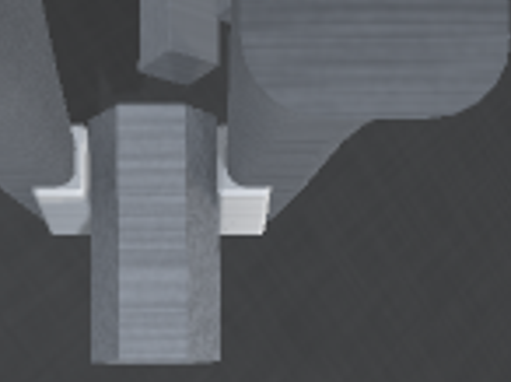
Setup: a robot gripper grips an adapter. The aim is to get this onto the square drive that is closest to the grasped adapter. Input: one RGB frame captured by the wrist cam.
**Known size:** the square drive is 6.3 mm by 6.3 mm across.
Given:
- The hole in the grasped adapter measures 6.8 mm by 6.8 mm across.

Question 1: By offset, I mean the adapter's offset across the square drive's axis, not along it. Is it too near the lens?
No
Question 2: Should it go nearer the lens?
Yes
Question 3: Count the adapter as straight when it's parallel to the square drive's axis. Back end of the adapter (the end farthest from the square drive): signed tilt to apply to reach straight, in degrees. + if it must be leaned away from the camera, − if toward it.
-8°
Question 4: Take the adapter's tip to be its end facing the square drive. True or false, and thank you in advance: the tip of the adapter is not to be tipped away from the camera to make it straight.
False
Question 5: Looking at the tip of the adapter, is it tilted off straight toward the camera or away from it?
Toward
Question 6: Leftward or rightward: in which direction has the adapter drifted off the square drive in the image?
Leftward
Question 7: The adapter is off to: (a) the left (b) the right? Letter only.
a
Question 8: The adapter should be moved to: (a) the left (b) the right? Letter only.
b
